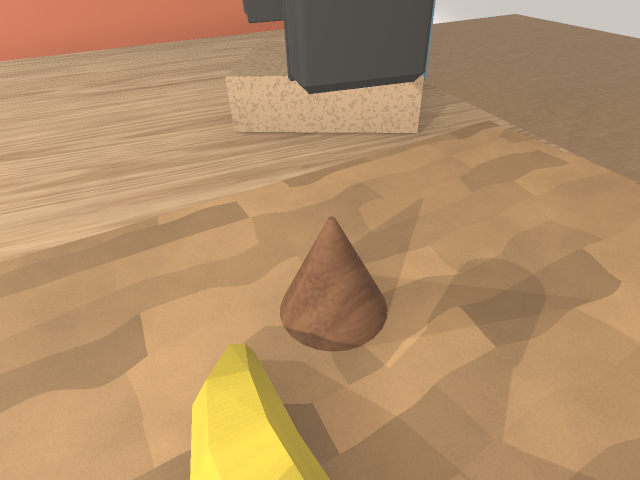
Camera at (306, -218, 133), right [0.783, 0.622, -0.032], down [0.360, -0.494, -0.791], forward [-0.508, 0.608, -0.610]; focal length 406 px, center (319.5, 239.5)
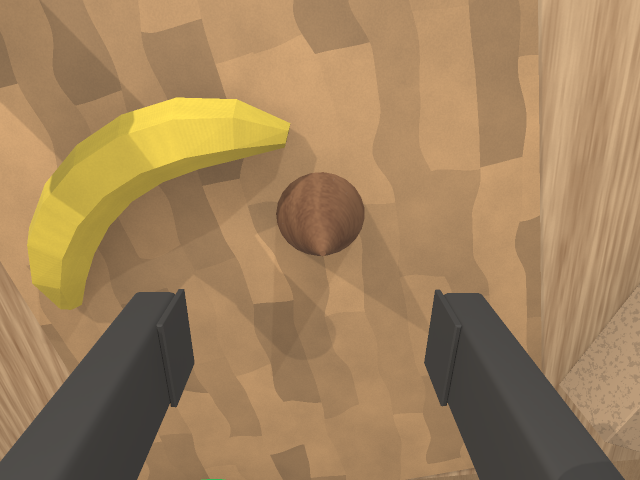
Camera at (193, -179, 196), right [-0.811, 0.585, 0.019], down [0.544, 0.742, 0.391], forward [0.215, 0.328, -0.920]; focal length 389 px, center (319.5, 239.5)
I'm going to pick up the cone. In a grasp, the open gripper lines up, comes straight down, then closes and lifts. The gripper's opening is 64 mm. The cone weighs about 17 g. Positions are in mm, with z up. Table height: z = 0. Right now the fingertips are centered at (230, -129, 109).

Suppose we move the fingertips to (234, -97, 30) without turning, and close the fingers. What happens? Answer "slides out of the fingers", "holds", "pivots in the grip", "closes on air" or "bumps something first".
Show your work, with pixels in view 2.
Open fingertips: (277, 278) and (409, 279)
Their height above the table: 30 mm
Way in: clear.
Between the pads: nothing. They close 1 mm to the side of it.
Answer: closes on air

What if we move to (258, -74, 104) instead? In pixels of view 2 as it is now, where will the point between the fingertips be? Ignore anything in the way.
(339, 467)

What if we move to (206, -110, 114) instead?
(430, 345)

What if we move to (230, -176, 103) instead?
(197, 185)

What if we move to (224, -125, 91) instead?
(334, 291)

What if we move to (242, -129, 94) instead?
(280, 316)

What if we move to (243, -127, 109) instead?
(277, 357)

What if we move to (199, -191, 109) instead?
(250, 41)

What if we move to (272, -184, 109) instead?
(39, 264)
